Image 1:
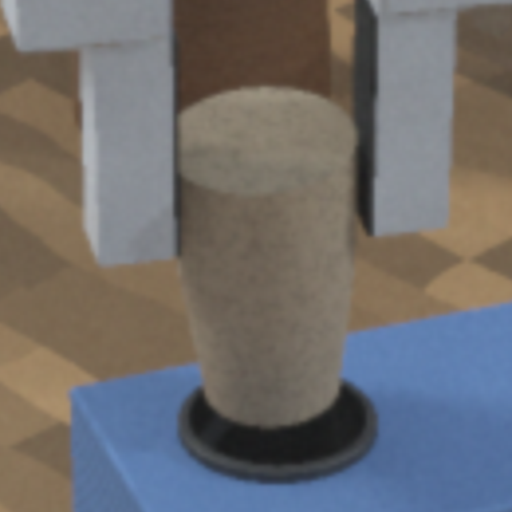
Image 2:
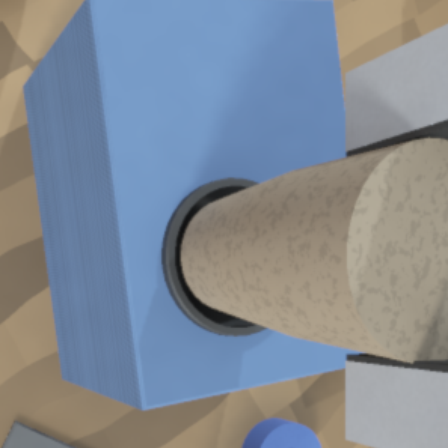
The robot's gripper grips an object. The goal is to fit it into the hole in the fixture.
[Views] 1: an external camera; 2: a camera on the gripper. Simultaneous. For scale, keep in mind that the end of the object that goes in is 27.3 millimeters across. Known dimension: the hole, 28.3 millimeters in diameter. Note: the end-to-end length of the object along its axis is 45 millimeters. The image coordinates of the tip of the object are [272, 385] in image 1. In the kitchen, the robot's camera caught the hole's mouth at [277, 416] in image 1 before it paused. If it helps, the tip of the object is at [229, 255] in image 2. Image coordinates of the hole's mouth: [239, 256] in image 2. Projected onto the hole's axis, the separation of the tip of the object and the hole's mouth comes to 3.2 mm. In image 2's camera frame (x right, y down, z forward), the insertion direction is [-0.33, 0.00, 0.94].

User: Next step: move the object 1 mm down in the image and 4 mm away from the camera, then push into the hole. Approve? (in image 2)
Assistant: No. Tilt the object's back end 4° up in the image and 3° towards the camera, pivoting on its tip. Then make that move, and guide it straight in.
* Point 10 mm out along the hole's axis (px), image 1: [277, 361]
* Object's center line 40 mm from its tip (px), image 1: [261, 169]
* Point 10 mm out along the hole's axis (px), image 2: [268, 253]
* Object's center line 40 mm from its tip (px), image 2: [400, 252]
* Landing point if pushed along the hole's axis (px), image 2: [221, 256]
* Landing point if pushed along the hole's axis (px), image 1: [272, 402]
